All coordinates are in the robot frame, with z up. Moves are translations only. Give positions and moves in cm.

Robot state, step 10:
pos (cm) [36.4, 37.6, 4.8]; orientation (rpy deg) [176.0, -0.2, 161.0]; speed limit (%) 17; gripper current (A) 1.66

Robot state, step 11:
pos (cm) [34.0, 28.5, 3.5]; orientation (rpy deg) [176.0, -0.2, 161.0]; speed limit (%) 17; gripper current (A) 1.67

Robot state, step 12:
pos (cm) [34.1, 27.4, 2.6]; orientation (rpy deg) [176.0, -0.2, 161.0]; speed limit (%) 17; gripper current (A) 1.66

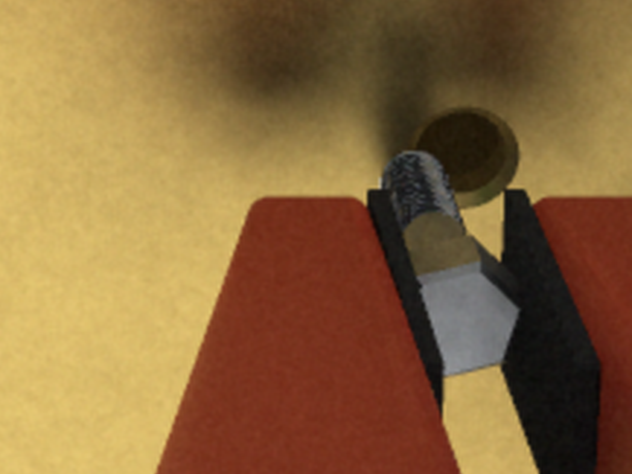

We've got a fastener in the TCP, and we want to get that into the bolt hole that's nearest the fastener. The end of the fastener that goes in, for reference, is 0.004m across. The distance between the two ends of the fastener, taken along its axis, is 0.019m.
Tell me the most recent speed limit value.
17%

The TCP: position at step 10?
[36.4, 37.6, 4.8]

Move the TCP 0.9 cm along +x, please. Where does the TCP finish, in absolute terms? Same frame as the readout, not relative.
[35.0, 27.4, 2.6]
